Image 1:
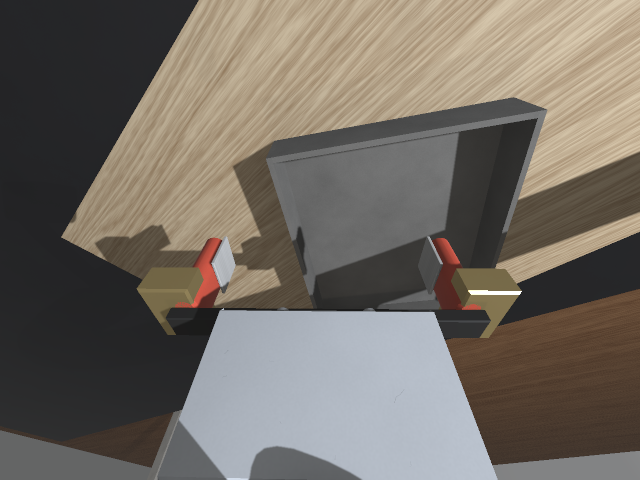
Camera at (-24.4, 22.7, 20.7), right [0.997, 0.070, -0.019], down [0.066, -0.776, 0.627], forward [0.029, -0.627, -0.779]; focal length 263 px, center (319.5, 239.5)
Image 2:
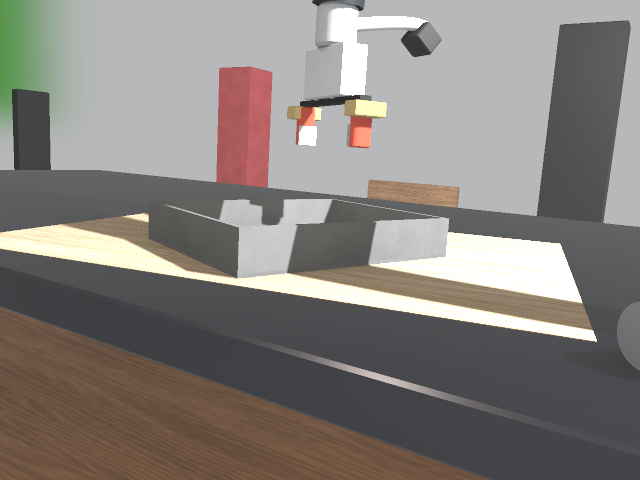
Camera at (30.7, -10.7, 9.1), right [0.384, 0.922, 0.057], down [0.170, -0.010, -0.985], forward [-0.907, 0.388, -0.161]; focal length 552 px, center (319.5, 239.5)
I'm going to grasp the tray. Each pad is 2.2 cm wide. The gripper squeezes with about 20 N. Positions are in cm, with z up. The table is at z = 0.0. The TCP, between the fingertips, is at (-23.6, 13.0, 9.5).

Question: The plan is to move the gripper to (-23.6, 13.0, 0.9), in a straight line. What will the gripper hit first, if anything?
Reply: Nothing

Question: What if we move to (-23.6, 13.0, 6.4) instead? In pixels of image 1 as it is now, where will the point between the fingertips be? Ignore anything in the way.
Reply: (326, 220)

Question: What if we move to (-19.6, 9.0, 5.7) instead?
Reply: (373, 260)

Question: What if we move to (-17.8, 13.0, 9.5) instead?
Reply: (428, 258)

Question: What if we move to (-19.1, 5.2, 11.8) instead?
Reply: (381, 361)

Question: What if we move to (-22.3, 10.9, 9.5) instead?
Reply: (343, 278)

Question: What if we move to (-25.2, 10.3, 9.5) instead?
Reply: (297, 282)

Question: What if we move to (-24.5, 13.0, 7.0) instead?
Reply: (312, 224)

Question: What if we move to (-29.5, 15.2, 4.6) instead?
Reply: (239, 170)
